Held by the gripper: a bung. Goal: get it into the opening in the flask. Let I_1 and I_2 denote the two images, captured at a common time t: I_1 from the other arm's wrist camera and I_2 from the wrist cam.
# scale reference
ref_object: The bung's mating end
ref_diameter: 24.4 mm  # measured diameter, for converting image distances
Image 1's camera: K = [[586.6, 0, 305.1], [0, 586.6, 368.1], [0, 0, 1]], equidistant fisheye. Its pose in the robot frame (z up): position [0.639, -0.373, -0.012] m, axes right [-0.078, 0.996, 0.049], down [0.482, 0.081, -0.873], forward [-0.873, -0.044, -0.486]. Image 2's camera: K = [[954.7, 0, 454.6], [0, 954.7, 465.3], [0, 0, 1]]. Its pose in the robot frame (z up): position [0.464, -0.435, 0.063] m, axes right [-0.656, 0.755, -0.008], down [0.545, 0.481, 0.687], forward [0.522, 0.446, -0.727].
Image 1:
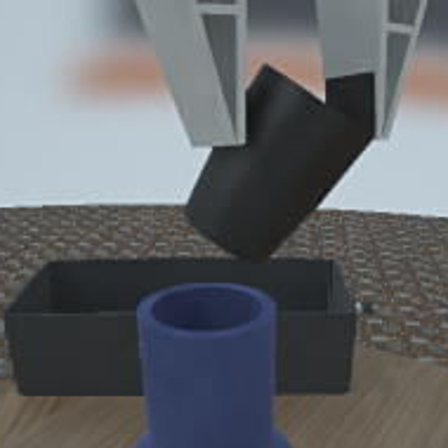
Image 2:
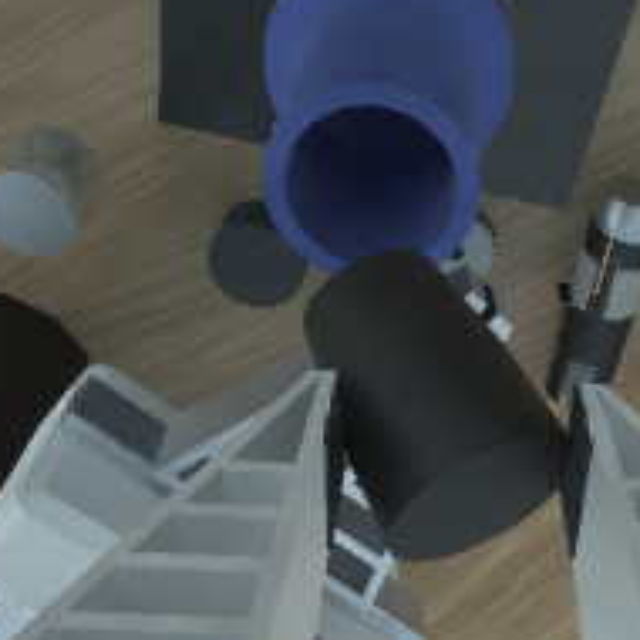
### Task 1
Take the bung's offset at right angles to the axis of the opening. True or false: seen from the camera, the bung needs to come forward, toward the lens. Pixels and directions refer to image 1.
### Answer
False
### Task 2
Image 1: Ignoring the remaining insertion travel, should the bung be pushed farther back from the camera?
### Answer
Yes.
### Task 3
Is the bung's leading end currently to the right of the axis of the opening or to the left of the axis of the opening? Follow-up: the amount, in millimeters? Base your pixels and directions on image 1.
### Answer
right, 4.2 mm
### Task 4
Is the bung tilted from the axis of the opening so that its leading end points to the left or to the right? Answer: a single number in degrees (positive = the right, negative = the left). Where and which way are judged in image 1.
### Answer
-32
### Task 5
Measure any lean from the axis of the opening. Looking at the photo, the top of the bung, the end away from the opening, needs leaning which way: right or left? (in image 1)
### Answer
left
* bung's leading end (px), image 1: (225, 234)
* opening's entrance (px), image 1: (206, 307)
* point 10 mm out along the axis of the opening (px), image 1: (205, 264)
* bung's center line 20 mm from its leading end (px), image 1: (281, 153)
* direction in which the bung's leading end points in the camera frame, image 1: [-0.58, 0.73, 0.37]
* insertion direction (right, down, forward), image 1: [-0.05, 0.87, 0.49]
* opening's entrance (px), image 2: (371, 190)
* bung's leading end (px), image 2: (372, 304)
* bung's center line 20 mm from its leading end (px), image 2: (436, 418)
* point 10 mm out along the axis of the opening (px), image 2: (366, 225)
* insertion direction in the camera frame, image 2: [0.01, -0.69, 0.73]
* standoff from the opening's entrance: 18.5 mm
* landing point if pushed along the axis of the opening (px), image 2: (381, 233)
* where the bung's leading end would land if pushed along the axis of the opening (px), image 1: (225, 317)
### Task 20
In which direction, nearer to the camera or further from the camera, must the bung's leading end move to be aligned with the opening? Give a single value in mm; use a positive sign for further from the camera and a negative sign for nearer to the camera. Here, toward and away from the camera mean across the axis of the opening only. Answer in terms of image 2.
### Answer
-6.7
